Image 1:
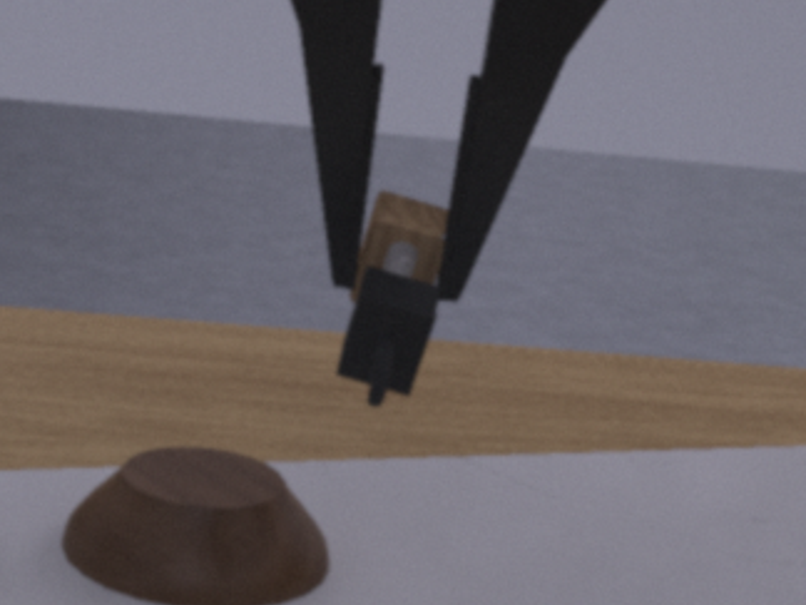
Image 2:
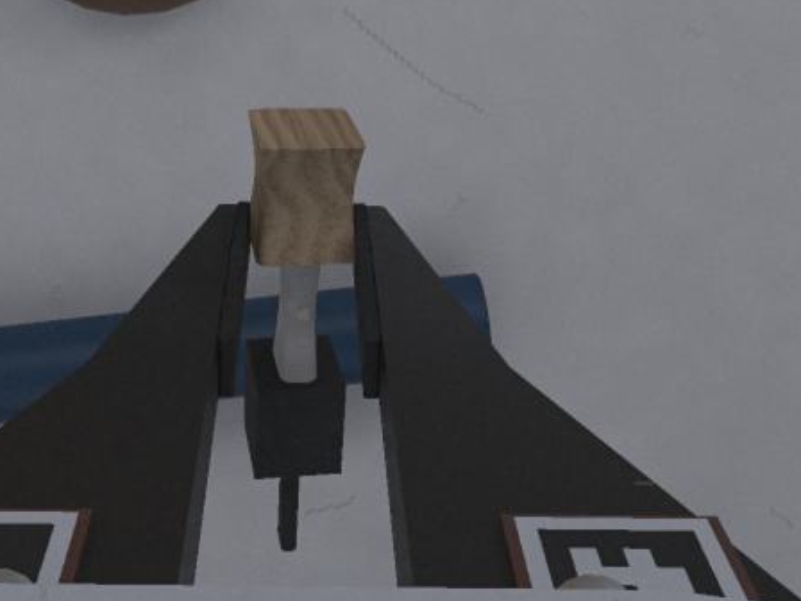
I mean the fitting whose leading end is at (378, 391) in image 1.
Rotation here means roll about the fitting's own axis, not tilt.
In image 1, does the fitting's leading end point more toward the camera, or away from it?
toward

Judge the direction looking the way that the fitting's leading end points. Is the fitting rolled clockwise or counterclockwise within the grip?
counterclockwise
